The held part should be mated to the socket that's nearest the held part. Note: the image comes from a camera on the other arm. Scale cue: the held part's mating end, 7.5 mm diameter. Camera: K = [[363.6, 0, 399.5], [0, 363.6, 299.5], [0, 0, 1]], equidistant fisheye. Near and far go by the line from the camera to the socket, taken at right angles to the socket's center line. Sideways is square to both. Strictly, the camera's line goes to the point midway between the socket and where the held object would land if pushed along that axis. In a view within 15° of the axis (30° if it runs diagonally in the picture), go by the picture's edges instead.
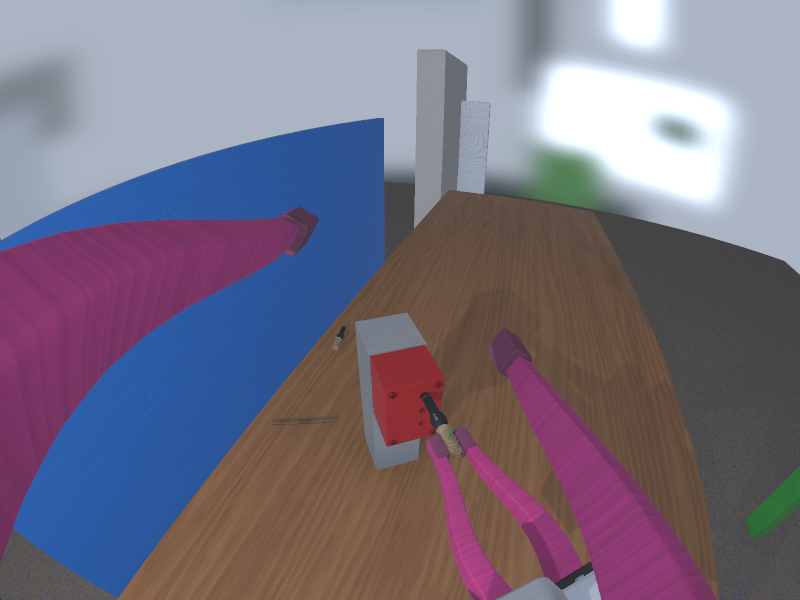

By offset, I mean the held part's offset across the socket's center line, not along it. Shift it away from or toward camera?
Away
